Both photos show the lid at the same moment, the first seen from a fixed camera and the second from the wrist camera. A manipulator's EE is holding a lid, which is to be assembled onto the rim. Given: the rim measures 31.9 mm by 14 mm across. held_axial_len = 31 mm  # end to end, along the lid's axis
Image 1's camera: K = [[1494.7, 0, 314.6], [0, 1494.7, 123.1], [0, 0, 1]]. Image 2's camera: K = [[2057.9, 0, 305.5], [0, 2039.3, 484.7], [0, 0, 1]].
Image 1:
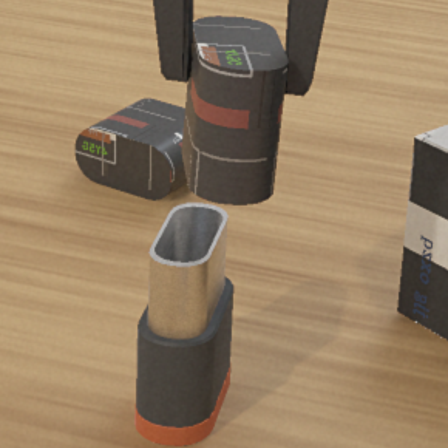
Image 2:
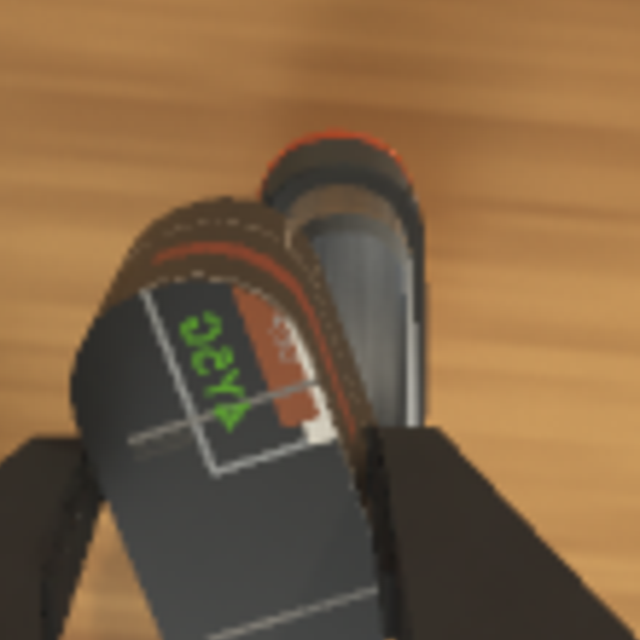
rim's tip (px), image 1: (189, 233)
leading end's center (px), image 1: (226, 171)
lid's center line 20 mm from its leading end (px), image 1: (234, 88)
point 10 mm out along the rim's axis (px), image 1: (190, 195)
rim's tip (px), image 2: (346, 367)
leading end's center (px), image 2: (257, 387)
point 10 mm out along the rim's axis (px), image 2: (348, 391)
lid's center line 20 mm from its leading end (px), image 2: (242, 457)
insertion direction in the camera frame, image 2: [0.00, -0.29, 0.96]
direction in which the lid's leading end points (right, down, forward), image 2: [0.04, -0.34, 0.94]
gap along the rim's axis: 19 mm
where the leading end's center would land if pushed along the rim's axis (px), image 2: (260, 343)
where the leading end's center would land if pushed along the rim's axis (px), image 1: (223, 243)
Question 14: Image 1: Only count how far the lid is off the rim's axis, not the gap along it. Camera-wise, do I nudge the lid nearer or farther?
farther
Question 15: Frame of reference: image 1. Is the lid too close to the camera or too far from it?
Too close
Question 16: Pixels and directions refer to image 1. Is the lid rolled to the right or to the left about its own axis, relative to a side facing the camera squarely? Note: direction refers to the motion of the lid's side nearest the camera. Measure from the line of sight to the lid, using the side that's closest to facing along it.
right
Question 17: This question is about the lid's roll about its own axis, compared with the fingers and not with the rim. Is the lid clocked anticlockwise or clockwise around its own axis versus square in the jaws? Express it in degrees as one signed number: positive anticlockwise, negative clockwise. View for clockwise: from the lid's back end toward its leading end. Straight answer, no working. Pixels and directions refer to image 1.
18
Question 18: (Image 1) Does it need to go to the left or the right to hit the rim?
left
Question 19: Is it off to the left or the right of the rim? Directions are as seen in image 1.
right
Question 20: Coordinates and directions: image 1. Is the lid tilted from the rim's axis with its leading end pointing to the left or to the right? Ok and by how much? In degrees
left, 3°
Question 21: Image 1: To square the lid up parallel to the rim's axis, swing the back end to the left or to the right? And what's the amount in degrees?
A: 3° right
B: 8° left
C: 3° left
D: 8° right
C
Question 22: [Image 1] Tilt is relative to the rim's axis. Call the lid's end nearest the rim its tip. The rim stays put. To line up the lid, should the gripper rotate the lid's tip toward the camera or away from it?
Rotate the tip 2° away from the camera.
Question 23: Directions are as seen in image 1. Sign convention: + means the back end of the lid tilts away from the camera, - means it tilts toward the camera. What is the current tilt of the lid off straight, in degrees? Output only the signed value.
+2
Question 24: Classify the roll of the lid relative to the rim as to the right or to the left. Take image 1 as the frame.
right
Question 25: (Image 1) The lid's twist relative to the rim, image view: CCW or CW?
CCW
